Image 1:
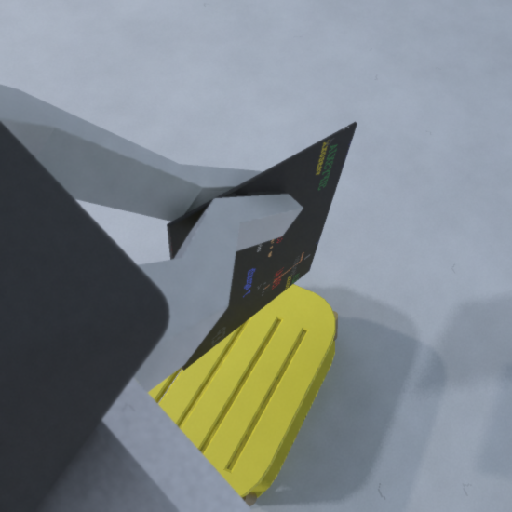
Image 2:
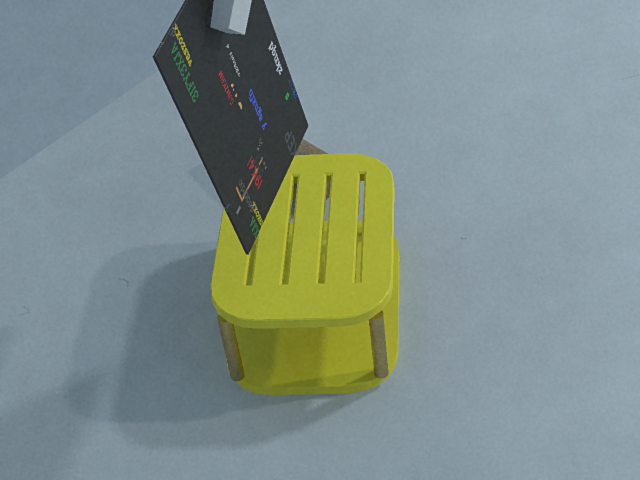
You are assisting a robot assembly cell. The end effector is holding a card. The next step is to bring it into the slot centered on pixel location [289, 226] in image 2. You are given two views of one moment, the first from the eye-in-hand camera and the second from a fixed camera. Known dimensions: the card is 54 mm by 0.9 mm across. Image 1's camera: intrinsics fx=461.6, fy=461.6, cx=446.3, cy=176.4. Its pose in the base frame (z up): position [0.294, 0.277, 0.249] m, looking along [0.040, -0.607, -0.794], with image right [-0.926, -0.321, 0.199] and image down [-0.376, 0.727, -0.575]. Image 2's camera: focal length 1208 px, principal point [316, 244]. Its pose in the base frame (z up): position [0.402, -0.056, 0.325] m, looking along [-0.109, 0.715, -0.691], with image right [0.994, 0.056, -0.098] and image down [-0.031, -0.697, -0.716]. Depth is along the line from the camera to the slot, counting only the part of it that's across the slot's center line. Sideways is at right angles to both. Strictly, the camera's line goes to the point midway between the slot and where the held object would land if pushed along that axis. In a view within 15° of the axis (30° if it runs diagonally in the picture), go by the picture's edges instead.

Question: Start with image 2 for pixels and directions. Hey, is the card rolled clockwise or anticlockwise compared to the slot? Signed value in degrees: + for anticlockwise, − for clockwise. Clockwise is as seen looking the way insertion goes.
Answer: -19
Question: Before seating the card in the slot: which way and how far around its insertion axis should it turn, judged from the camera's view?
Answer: counterclockwise 19°
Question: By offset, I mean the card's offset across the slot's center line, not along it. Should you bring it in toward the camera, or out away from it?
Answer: Out away from it
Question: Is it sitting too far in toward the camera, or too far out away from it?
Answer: Too far in toward the camera
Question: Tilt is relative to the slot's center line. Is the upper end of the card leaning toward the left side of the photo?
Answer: Yes
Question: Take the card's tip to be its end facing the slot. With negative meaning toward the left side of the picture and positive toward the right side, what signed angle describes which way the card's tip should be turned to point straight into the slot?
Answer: -9°
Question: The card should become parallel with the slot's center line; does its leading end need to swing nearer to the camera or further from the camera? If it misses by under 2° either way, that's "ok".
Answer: nearer
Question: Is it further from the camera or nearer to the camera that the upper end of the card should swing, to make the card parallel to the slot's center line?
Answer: further
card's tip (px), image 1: [252, 314]
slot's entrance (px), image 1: [242, 381]
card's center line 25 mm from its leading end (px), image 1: [258, 283]
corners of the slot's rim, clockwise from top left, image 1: [277, 319], [280, 320], [201, 455], [197, 453]
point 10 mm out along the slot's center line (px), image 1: [238, 375]
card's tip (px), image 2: [278, 188]
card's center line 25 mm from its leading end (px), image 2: [257, 136]
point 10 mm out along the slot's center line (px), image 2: [286, 205]
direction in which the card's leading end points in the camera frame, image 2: [0.23, 0.60, 0.77]
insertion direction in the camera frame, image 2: [0.10, 0.72, 0.69]
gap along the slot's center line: 32.6 mm
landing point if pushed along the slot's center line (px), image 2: [290, 260]
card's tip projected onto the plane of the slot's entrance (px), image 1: [263, 340]
